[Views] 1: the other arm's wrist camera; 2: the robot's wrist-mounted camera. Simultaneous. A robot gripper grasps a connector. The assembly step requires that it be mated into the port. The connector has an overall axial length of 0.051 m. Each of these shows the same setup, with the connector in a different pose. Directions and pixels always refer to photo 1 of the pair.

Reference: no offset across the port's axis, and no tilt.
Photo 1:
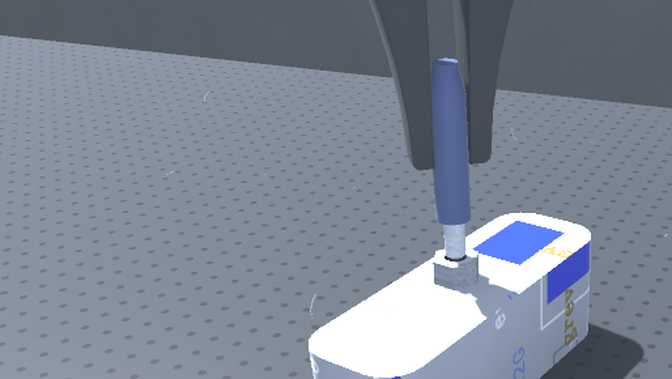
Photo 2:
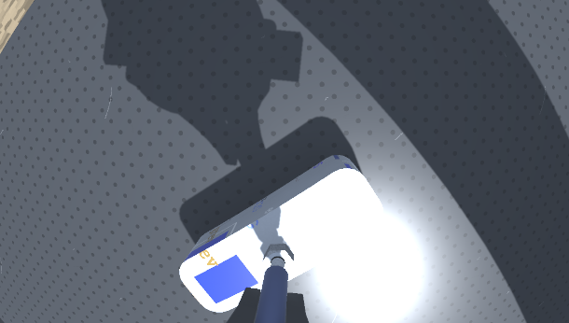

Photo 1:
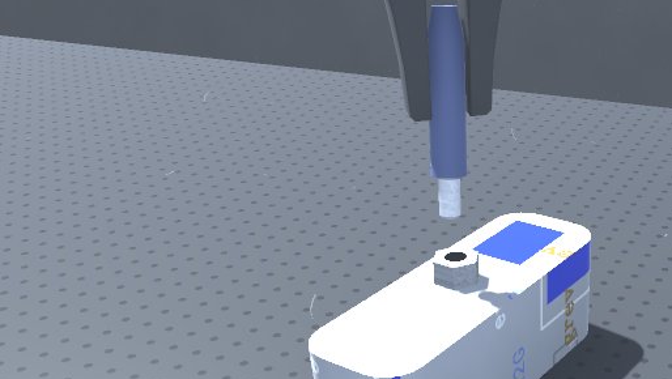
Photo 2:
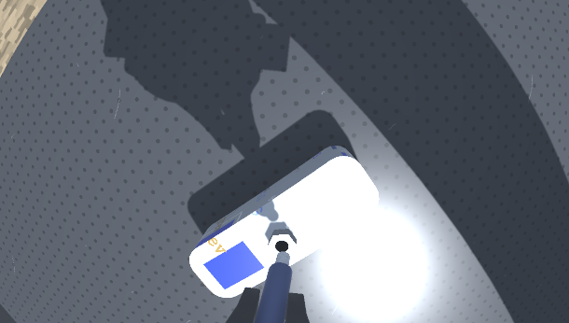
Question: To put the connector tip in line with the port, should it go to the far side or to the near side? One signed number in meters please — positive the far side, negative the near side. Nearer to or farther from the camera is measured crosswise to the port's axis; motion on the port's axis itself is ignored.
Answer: 0.0016
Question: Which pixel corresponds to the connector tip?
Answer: (450, 217)

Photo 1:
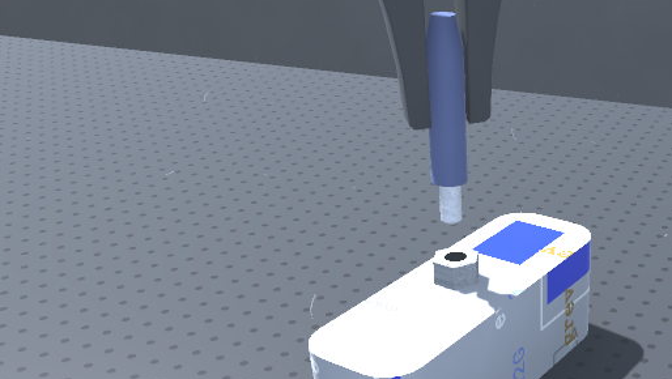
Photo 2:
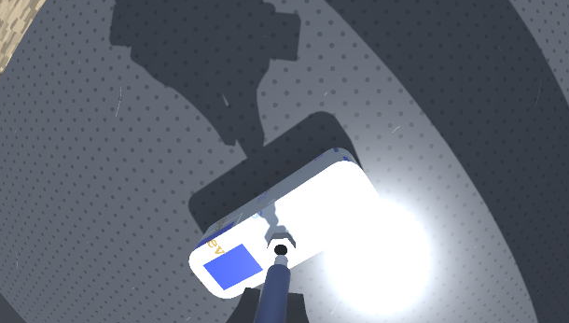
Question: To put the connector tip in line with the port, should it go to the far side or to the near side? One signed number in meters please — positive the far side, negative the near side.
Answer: 0.0015
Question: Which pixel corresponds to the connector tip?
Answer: (451, 221)
